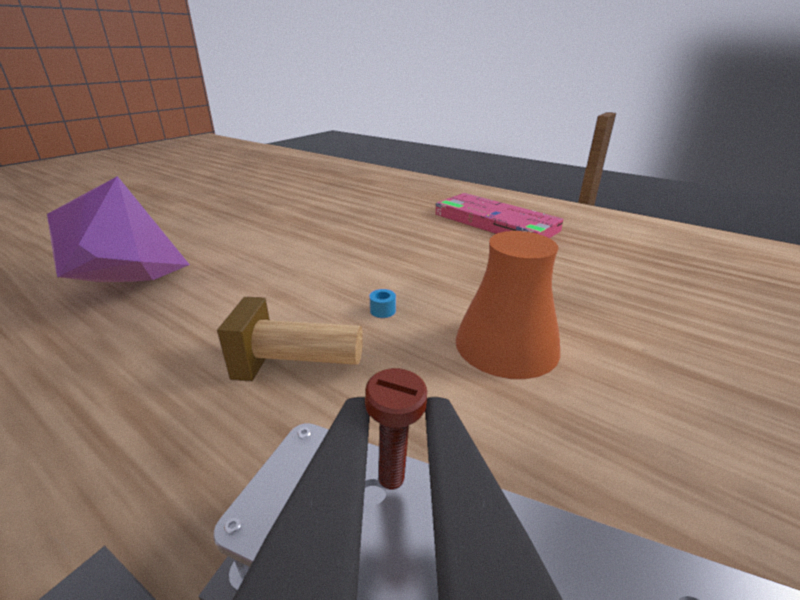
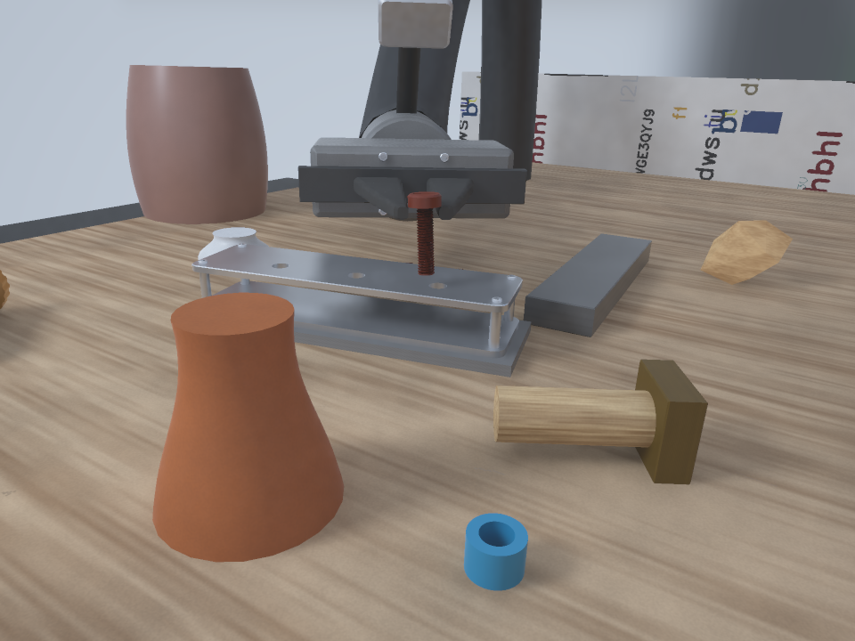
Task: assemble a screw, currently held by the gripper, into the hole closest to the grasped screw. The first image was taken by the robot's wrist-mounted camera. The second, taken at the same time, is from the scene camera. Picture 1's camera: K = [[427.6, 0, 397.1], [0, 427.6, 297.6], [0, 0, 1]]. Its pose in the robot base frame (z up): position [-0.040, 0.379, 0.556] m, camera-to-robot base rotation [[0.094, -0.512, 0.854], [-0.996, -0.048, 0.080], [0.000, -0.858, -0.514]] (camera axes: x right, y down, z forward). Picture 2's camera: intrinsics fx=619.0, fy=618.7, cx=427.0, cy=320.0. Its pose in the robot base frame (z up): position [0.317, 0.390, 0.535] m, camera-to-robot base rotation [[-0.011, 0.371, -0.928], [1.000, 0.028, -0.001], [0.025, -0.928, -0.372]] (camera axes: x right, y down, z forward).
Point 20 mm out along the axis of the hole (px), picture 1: (369, 446)
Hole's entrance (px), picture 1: (372, 491)
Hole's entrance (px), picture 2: (438, 285)
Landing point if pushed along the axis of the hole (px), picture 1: (391, 491)
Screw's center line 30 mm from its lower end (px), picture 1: (395, 407)
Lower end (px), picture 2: (426, 273)
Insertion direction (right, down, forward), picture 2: [-0.03, 0.93, 0.37]
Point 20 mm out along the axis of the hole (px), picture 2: (439, 244)
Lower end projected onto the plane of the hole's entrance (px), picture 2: (425, 285)
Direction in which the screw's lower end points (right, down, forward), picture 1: [-0.04, 0.83, 0.56]
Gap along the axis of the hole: 6.0 mm
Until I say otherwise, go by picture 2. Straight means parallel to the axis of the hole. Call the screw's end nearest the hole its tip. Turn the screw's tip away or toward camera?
away
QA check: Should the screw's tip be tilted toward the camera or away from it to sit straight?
The tip should be tilted 3° away from the camera.
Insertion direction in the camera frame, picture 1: [0.00, 0.86, 0.51]
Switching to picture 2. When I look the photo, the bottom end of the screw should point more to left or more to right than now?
left
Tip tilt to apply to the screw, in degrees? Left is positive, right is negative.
+3°
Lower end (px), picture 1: (391, 478)
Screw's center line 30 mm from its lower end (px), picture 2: (424, 209)
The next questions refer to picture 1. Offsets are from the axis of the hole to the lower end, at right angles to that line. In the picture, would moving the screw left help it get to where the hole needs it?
Yes
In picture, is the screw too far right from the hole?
Yes
